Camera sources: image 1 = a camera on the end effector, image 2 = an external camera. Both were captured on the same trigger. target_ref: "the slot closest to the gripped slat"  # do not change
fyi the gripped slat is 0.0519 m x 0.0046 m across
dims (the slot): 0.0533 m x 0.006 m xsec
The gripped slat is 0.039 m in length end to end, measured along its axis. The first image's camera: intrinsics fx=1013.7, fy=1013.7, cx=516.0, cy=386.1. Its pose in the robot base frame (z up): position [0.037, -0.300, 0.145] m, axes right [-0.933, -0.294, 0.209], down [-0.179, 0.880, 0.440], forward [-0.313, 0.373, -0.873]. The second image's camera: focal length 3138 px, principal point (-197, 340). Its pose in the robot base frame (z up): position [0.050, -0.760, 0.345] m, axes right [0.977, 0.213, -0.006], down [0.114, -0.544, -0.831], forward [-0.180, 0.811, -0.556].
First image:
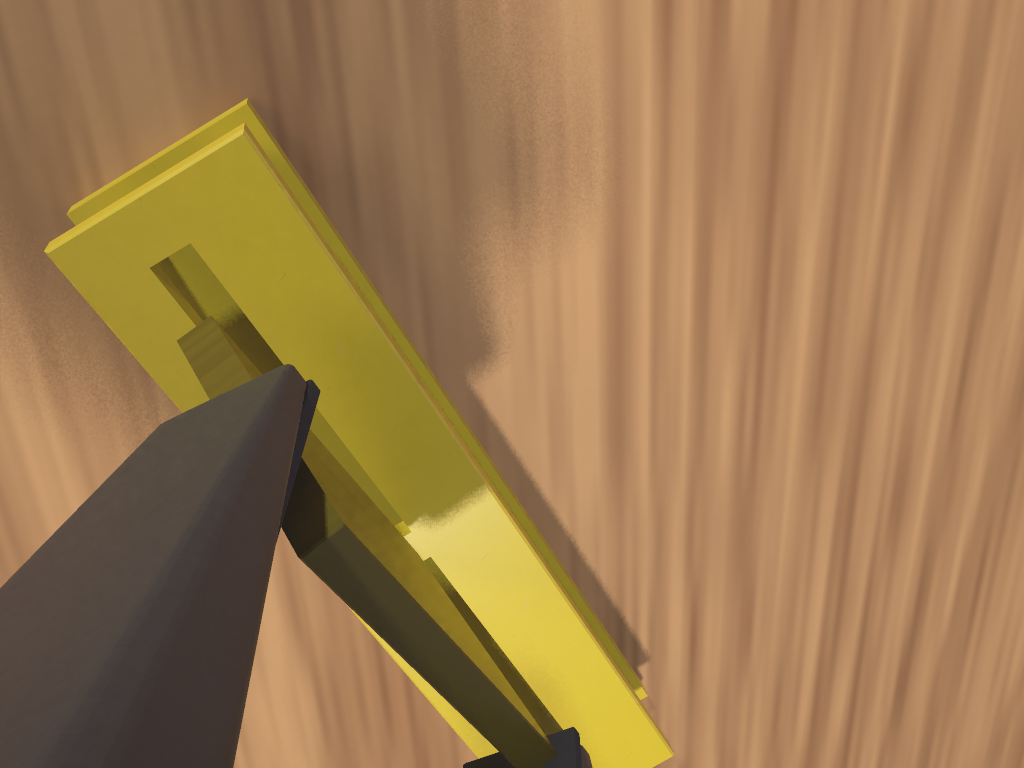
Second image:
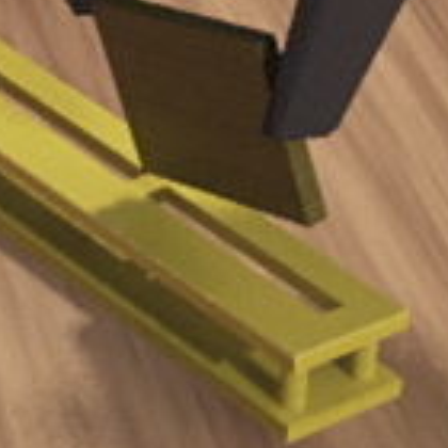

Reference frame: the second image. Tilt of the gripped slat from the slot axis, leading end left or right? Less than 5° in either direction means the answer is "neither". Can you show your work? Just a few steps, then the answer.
Leading end at (232, 194)
30 mm back along its center line: (191, 58)
If it were straight, that would be at (243, 57)
The difference has a component of 52.6 px left
At about 5.35 px/mm, that's 52.6 / 5.35 = 9.8 mm
Its back end leans asin(9.8 / 30) = 19° that way, so its leading end points right
Final answer: Right
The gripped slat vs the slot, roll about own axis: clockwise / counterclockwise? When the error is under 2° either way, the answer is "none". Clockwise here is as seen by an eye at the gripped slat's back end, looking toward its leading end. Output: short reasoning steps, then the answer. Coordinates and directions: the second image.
Across its leading end, its midline runs from (223, 200) to (241, 188)
Matched to the slot, that would run from (223, 200) to (241, 188)
So it's rolled about 0°
Final answer: none
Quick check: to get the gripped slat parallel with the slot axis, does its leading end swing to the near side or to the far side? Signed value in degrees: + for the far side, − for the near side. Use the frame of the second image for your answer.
2
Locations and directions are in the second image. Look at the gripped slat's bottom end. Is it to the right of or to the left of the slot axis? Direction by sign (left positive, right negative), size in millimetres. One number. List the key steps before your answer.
Leading end at (232, 194), slot at (241, 248)
Gap along the axis ≈ 11.6 mm
Pushed straight in, it lands at (228, 245)
Its miss has a component of 13.4 px left
Scale that way ≈ 5.18 px/mm
Offset = 13.4 / 5.18 = 2.6 mm
Final answer: 2.6
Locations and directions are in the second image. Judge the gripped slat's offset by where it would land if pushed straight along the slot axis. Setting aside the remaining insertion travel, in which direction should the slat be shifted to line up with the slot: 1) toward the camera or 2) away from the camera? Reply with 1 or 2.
1
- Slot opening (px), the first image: (292, 412)
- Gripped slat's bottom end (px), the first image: (313, 461)
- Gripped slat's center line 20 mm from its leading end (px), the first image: (376, 557)
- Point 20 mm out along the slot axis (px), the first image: (295, 489)
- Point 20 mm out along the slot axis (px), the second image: (249, 159)
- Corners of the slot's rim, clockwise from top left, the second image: (143, 194), (167, 185), (345, 305), (321, 315)
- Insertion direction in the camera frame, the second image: [0.01, 0.83, 0.56]
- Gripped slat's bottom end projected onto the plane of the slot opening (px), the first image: (310, 418)
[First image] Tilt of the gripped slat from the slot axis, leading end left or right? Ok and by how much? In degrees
18° left
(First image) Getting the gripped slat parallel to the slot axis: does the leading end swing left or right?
Right
